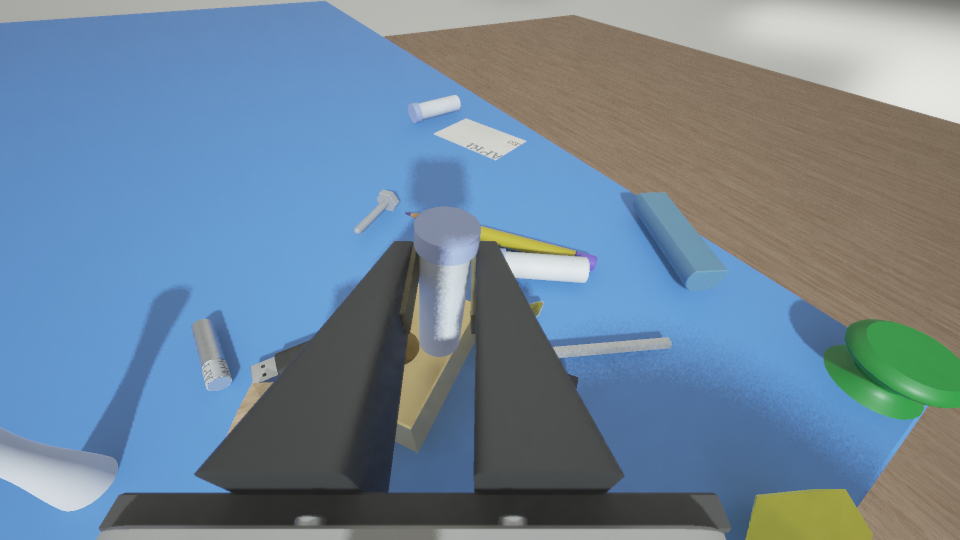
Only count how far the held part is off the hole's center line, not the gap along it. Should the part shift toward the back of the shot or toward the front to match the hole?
Toward the back
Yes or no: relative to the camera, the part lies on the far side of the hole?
No
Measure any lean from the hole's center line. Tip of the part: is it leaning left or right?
Left.
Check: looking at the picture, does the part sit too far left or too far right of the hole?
Too far right
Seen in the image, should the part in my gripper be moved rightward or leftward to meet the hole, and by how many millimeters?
Leftward, 17.8 mm
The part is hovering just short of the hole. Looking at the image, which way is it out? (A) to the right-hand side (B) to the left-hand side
A
